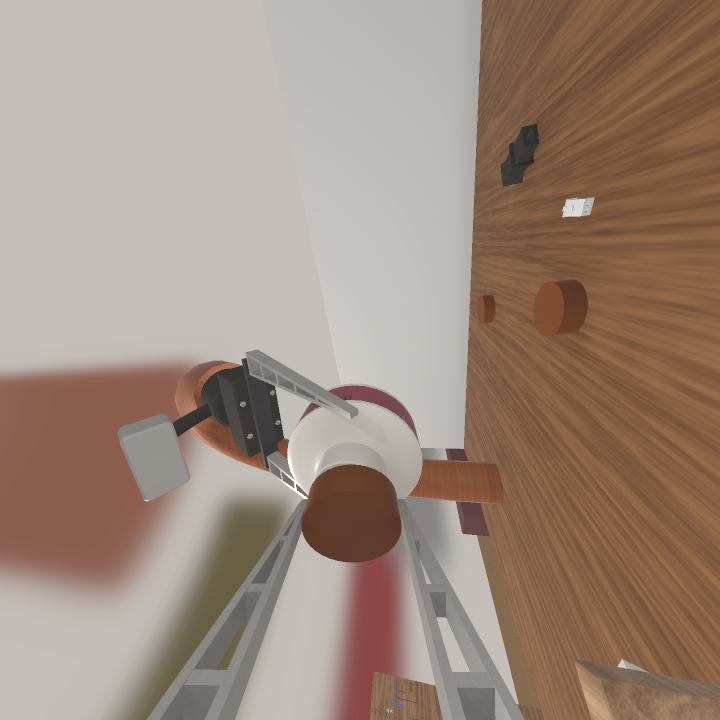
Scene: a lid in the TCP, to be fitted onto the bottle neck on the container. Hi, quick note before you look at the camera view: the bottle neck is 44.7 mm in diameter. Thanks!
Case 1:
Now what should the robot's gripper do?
Swing the lid's rear end 3.9 degrees left, pivoting on its leading end. Move the lid 2.5 mm left and 1.8 mm farther from the camera. Then guide it straight on.
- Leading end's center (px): (352, 499)
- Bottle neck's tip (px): (349, 493)
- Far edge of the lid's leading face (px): (348, 530)
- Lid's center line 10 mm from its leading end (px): (352, 516)
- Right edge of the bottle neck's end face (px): (385, 499)
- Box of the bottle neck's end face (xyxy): [312, 463, 386, 520]
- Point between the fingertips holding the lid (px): (352, 505)
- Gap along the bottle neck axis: 5.0 mm
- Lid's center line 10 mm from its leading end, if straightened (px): (350, 516)
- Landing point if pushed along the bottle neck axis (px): (353, 491)
